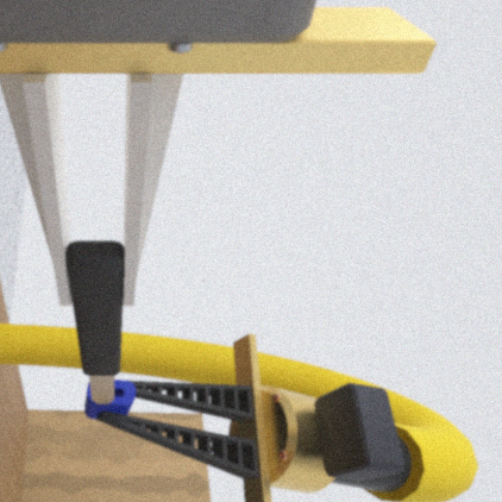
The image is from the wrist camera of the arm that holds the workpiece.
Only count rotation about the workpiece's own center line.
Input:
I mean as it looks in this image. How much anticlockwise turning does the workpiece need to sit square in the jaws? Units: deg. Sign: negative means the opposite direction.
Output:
0
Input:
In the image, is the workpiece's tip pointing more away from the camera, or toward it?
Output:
away
